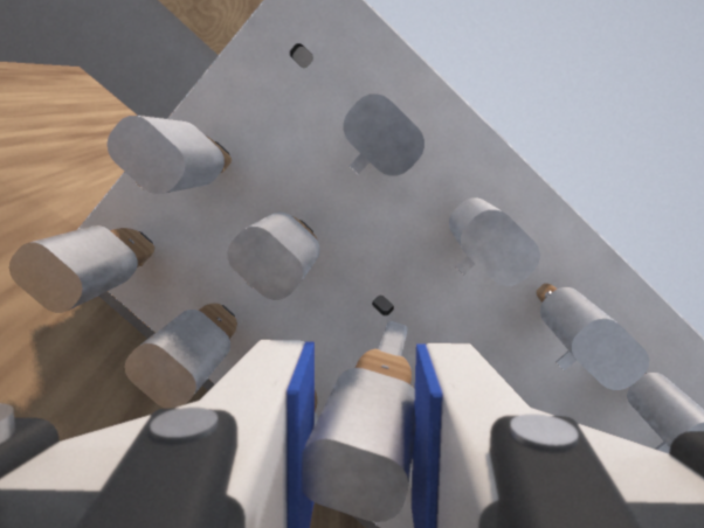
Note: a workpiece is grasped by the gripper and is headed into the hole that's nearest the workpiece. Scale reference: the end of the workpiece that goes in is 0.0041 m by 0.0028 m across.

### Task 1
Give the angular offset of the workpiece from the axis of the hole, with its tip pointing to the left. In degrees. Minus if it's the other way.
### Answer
-6
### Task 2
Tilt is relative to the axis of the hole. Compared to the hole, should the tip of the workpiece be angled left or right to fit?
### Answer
Left.
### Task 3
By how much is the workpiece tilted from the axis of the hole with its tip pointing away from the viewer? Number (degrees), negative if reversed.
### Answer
-1
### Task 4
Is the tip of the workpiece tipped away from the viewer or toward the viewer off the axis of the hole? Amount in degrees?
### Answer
1° toward
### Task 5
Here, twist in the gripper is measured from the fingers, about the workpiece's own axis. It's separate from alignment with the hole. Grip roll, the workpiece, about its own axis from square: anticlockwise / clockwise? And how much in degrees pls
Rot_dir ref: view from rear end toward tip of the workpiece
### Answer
13° clockwise
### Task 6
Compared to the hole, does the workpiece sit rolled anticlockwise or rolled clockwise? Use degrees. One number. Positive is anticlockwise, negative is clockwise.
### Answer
29
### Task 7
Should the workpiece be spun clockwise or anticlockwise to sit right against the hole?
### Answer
clockwise
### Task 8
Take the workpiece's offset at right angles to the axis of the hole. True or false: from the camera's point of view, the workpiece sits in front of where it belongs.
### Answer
False
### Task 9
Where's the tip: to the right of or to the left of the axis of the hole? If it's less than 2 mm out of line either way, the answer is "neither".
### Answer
right
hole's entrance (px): (383, 305)
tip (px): (396, 329)
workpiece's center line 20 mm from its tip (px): (382, 376)
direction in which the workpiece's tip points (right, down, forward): [0.17, -0.21, 0.96]
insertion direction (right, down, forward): [0.06, -0.20, 0.98]
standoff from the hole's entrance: 12.1 mm
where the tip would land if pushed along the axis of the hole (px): (396, 309)
